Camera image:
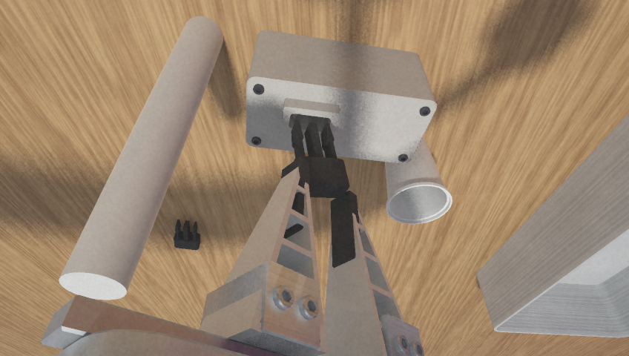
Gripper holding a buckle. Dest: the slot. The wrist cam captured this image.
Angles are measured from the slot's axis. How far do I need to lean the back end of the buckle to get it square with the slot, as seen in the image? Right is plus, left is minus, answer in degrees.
-9.3°
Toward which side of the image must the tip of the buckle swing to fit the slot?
Right
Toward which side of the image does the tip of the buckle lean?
Left
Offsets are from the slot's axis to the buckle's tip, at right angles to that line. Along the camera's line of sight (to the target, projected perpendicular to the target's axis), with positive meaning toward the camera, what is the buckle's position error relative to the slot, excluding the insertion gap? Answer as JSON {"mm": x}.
{"mm": 2.6}
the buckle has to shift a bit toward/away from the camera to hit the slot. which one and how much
away, 2.6 mm
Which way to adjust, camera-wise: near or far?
Far.
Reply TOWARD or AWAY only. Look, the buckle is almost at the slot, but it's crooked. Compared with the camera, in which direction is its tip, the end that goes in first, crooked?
TOWARD
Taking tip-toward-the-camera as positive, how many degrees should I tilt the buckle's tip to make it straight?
-8.8 degrees
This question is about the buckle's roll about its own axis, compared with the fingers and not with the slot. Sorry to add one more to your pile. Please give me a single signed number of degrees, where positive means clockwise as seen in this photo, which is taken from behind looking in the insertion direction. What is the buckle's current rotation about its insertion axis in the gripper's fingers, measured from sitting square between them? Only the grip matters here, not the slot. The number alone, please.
-27.5
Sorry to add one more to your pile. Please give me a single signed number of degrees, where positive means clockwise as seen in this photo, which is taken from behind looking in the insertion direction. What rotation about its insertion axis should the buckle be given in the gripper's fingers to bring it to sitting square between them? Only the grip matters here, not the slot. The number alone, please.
27.5
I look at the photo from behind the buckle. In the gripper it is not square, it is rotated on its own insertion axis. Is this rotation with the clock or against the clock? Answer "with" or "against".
against
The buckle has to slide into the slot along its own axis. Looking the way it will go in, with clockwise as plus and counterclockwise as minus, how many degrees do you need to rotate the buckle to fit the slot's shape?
-8.7°
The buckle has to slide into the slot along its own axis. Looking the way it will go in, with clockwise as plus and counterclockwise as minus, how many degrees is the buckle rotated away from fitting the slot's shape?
+8.7°
